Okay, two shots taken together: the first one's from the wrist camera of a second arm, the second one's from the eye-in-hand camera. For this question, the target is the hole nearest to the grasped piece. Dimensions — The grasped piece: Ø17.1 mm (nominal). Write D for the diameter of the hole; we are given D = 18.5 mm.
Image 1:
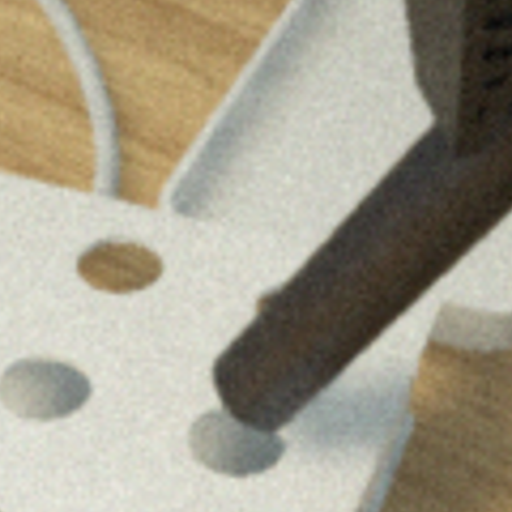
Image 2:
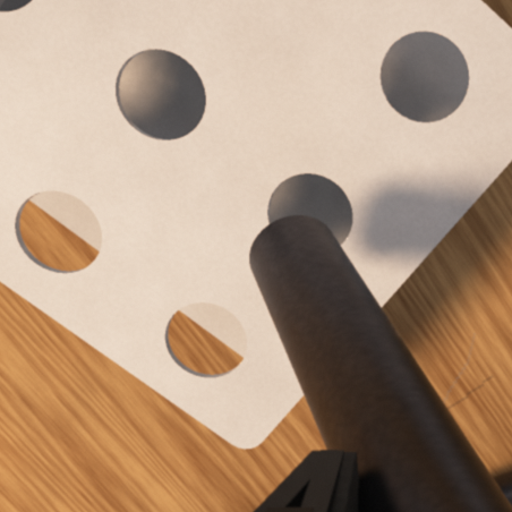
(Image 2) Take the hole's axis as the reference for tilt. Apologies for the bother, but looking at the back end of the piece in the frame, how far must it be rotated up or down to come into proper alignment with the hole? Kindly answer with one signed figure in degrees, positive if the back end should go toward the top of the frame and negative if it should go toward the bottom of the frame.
+15°

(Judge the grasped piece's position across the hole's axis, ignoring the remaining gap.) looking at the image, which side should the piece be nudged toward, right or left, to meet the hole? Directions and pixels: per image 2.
right

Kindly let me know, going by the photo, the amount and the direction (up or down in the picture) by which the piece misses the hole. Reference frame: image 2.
Down, 3.8 mm

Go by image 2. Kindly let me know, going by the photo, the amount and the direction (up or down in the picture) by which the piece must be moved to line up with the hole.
Up, 3.8 mm

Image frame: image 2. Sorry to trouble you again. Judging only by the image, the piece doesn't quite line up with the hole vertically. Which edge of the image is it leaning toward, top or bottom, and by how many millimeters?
Bottom, 3.8 mm

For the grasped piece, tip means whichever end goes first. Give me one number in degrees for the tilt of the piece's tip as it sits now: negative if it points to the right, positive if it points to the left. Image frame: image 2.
+26°
